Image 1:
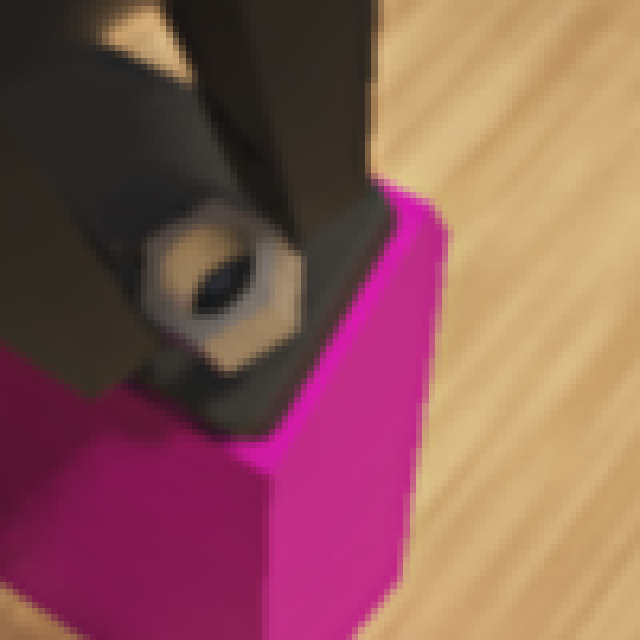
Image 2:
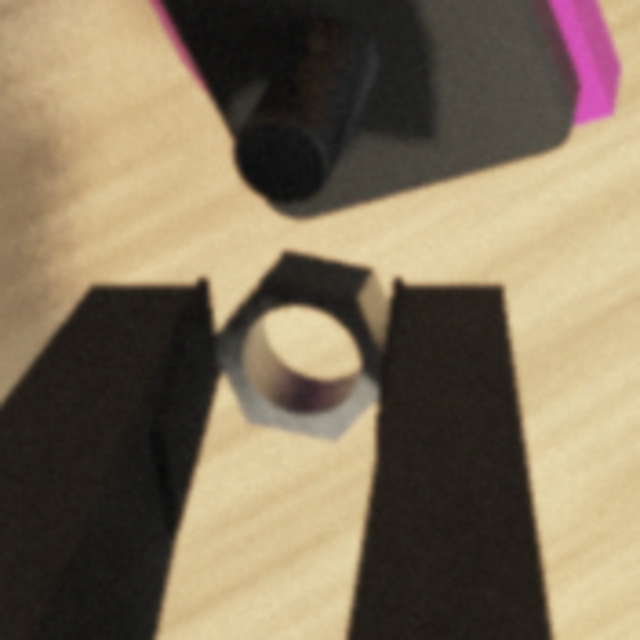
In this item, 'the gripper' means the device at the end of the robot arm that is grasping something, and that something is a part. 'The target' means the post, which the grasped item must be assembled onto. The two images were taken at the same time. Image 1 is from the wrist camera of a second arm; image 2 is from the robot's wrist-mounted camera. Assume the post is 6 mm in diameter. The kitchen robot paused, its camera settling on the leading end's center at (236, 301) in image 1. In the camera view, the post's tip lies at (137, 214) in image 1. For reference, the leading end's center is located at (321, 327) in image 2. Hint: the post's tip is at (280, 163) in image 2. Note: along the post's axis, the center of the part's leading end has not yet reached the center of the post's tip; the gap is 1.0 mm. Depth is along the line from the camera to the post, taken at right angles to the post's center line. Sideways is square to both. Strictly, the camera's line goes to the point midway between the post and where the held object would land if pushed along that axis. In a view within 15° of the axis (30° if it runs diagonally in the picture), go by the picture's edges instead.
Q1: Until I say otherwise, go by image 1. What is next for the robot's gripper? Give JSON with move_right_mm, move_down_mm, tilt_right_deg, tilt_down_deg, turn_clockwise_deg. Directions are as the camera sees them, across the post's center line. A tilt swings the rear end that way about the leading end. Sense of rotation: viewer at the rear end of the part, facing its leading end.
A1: {"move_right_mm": -7.9, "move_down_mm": -7.5, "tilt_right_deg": 5, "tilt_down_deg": 9, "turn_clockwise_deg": 0}
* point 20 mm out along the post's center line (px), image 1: (32, 117)
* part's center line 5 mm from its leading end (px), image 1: (208, 271)
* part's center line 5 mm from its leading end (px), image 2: (301, 361)
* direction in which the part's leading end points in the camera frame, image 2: [0.08, -0.42, 0.91]
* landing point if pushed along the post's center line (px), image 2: (324, 318)
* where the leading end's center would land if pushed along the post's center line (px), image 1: (240, 304)
